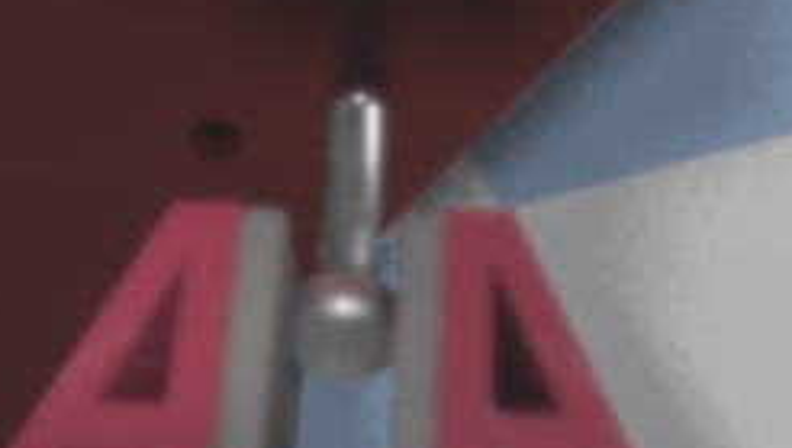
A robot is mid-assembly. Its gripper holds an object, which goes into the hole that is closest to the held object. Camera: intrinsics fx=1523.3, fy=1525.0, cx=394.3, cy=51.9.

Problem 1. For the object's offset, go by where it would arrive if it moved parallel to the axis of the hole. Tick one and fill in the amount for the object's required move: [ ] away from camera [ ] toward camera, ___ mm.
Away from camera, 4.5 mm
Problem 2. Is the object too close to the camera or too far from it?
Too close
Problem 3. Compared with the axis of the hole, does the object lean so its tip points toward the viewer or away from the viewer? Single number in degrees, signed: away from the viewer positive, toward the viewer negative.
4
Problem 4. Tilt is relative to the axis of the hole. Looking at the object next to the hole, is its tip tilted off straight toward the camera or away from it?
Its tip is tilted off away from the camera.
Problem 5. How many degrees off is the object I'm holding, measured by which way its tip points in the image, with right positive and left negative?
-3°
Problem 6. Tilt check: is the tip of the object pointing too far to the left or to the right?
left
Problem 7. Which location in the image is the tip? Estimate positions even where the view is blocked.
(356, 113)
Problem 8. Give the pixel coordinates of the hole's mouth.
(215, 139)
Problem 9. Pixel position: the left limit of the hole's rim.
(187, 134)
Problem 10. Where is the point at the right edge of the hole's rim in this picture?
(243, 145)
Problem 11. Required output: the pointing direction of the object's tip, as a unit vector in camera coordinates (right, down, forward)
[0.01, -0.59, 0.81]
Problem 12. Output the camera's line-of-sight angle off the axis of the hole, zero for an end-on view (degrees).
44°
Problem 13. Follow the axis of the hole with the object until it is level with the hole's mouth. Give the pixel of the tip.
(356, 111)
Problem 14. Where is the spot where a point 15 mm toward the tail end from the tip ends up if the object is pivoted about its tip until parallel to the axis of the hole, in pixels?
(330, 304)
